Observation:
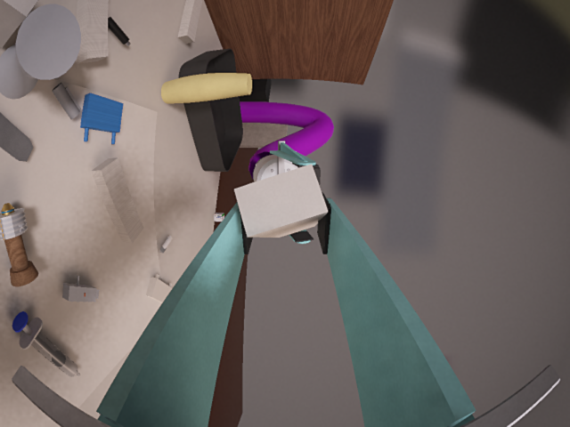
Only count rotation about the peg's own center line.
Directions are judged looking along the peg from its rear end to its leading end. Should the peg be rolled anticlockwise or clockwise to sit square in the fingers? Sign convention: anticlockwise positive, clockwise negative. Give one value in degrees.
-17
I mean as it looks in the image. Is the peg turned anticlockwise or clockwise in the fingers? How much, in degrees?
17° anticlockwise
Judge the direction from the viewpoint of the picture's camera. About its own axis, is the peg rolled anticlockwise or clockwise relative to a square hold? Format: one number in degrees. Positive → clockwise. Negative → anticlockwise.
-17
